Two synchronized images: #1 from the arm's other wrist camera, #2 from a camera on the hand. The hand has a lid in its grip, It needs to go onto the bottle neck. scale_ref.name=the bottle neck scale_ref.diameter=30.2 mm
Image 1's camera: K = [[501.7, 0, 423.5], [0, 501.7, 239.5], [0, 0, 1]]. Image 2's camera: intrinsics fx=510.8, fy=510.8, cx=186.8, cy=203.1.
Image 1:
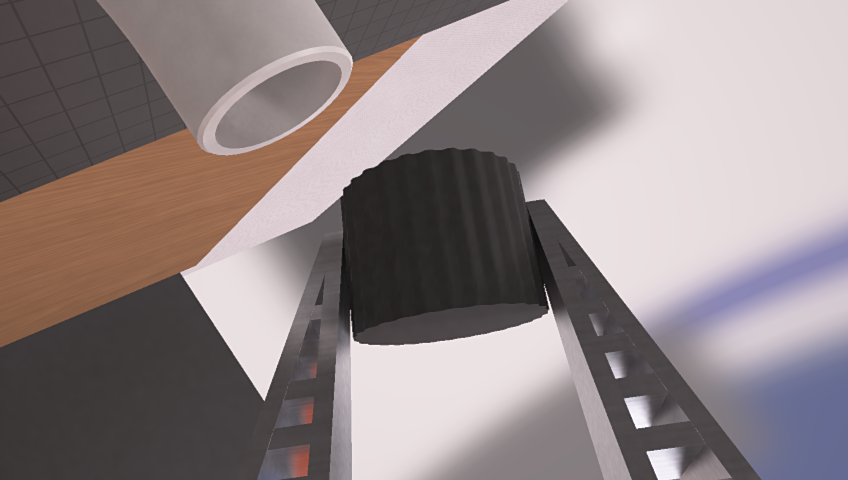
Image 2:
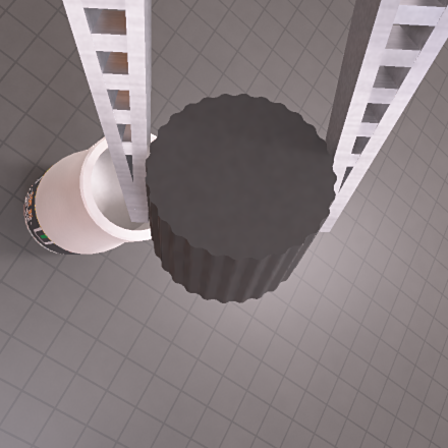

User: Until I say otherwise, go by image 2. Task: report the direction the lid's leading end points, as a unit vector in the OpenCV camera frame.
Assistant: [-0.02, 0.45, 0.89]
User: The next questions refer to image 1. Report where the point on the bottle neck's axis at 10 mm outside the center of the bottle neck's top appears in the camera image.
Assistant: (312, 155)
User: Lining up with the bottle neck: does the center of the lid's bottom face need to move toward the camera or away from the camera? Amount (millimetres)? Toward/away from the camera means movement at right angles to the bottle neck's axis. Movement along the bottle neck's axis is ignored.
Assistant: Toward, 11 mm
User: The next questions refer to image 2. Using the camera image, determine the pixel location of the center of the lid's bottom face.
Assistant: (227, 228)
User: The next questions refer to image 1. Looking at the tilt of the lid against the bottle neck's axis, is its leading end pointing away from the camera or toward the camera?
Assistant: Away
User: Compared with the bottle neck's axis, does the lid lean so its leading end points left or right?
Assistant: Right
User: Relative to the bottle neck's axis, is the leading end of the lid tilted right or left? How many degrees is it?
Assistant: Right, 24 deg
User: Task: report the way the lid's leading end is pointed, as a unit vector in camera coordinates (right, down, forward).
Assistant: [-0.14, -0.94, 0.32]
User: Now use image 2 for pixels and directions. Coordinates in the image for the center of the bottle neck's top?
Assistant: (136, 184)
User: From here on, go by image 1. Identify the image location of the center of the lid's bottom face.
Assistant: (430, 193)
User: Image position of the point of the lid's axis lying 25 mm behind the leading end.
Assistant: (449, 318)
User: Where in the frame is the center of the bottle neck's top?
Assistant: (281, 107)
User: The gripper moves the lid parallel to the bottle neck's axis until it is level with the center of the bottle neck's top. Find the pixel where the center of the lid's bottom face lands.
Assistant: (357, 83)
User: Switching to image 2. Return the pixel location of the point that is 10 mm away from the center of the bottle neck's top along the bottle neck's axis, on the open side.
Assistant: (149, 179)
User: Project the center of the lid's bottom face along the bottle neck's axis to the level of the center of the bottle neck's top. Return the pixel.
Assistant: (180, 233)
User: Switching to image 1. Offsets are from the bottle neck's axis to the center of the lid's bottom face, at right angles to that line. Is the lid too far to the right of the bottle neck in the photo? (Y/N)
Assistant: Y
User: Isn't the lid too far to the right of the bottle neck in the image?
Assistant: Yes
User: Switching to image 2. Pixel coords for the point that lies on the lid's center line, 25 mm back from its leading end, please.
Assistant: (239, 174)
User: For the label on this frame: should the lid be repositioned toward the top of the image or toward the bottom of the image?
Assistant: Top
